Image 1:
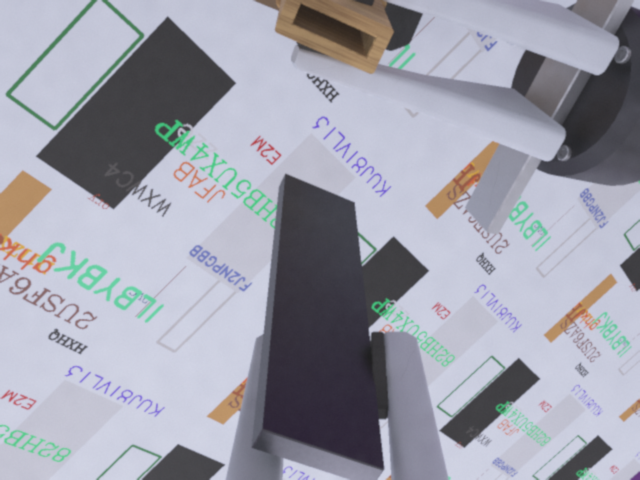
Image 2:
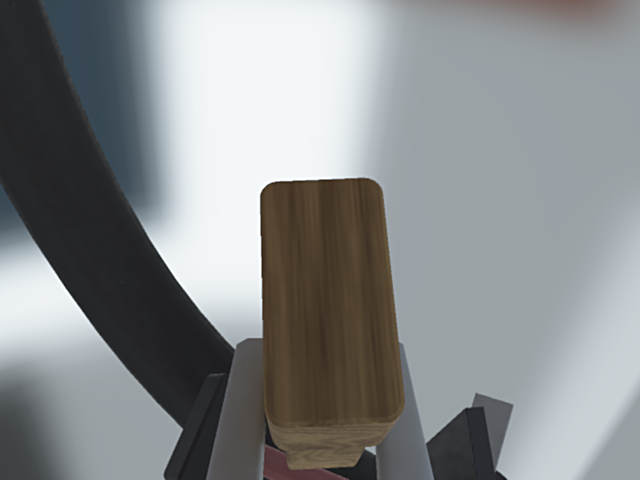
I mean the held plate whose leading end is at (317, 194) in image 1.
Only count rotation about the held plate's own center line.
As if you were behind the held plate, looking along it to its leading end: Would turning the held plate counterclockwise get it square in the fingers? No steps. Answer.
yes

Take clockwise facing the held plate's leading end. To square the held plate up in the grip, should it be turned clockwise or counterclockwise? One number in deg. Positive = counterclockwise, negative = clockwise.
-26

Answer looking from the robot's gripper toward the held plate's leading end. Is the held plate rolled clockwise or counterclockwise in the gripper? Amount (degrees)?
26° clockwise
